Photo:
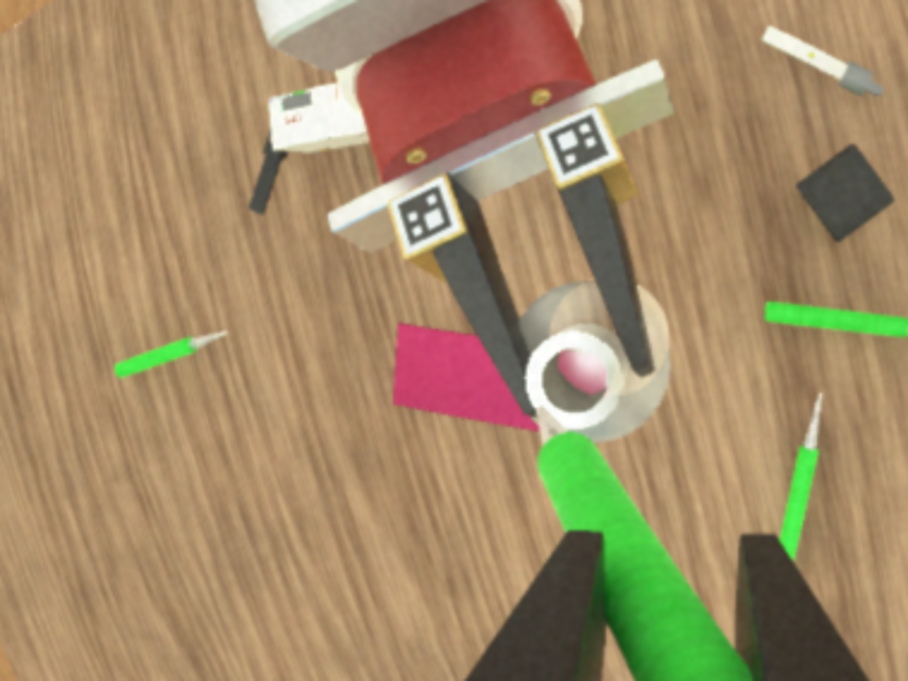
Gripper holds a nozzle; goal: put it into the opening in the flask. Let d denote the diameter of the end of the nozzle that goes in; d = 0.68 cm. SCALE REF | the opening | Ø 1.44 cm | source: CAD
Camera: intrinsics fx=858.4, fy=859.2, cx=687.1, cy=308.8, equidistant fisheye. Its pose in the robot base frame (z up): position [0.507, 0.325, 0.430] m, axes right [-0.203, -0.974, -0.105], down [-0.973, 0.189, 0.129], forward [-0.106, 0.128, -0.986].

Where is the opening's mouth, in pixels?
(574, 380)

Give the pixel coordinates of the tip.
(540, 408)

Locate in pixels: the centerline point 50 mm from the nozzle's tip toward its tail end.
(595, 511)

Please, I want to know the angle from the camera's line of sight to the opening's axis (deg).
10°

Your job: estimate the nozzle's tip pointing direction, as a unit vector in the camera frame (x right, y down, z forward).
[-0.31, -0.17, 0.93]

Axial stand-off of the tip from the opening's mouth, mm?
Can't tell exactly from nearly end-on: roughly 13 to 33 mm. A side view would help.

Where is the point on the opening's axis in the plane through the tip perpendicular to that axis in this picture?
(562, 394)

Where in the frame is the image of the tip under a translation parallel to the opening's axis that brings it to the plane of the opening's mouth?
(553, 392)

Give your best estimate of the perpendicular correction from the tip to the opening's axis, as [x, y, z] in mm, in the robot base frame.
[1.7, -4.9, -0.8]

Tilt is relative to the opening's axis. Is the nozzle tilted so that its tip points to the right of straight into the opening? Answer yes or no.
no

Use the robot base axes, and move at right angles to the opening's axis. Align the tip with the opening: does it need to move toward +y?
No

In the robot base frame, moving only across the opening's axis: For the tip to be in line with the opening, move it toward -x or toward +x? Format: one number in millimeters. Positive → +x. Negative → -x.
1.7

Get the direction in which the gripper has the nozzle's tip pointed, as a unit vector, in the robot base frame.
[0.13, 0.39, -0.91]

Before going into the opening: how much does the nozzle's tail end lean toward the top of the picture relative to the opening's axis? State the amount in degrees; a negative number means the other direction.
-7

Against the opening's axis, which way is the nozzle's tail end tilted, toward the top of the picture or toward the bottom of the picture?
Down

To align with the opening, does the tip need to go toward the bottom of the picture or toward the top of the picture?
Up

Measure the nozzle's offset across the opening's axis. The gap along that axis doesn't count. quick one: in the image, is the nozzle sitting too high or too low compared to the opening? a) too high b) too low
b
